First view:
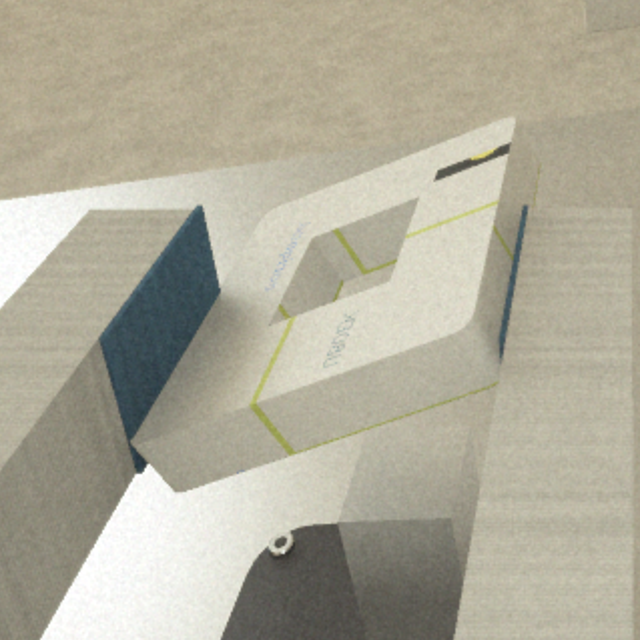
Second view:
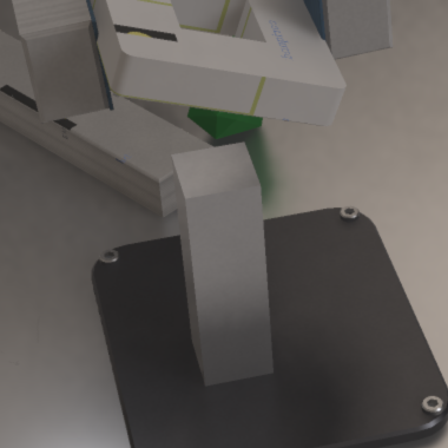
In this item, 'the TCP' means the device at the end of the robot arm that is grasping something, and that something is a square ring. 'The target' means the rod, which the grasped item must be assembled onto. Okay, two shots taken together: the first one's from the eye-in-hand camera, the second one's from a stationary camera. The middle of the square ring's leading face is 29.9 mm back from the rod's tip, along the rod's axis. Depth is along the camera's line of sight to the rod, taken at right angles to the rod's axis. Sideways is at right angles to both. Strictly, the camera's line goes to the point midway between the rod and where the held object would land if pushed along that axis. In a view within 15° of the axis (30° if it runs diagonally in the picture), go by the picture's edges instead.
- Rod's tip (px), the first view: [407, 470]
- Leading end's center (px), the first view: [381, 305]
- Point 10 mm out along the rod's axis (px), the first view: [397, 420]
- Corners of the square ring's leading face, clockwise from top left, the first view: [295, 252], [542, 158], [507, 384], [167, 499]
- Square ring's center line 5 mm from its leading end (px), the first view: [362, 278]
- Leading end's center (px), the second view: [202, 51]
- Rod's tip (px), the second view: [215, 169]
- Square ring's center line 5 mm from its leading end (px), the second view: [209, 29]
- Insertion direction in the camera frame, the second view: [0.04, 0.73, 0.68]
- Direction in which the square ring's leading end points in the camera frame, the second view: [-0.30, 0.76, 0.58]
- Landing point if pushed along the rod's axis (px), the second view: [213, 173]
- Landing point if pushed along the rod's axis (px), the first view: [412, 464]
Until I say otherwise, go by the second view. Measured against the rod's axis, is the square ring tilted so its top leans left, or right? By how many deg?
20 degrees right
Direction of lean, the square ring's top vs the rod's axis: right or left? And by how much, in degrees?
20 degrees right
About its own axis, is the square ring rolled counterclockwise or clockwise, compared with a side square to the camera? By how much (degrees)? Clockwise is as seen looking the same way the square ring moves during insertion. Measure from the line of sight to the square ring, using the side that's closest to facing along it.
20 degrees counterclockwise
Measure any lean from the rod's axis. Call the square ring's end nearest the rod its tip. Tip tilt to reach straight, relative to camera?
4° away from the camera.
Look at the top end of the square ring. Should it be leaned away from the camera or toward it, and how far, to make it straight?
Toward the camera, 4 degrees
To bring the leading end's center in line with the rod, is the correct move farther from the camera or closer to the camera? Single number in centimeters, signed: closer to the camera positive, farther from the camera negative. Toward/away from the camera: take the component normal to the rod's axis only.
-0.11
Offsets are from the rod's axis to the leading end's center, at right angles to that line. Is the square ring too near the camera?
Yes
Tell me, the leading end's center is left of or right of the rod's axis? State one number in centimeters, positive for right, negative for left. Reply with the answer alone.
-0.04
